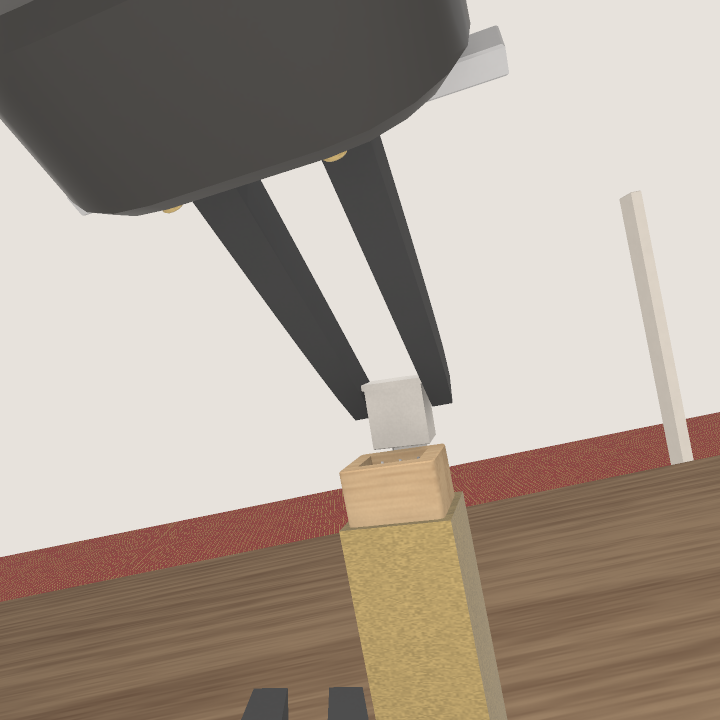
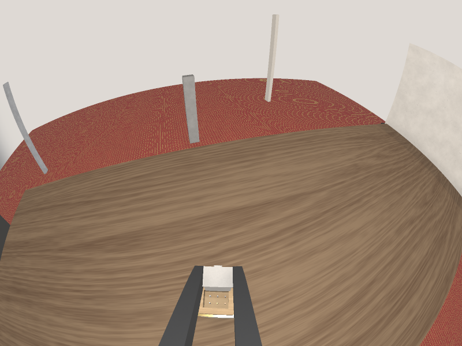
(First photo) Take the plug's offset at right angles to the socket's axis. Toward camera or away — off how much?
13 mm away from the camera.

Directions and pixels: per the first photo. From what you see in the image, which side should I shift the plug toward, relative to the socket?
The left

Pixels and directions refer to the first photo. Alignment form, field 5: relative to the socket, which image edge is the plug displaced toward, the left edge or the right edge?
Right edge

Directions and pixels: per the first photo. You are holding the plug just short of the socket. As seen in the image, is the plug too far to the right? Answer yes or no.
Yes

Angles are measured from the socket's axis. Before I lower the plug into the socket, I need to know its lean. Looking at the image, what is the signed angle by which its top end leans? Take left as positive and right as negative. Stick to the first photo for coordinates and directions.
-2°

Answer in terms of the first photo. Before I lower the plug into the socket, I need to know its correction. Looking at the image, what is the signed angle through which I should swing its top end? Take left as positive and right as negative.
2°

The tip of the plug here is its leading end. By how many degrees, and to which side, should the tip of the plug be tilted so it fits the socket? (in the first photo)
2° to the right
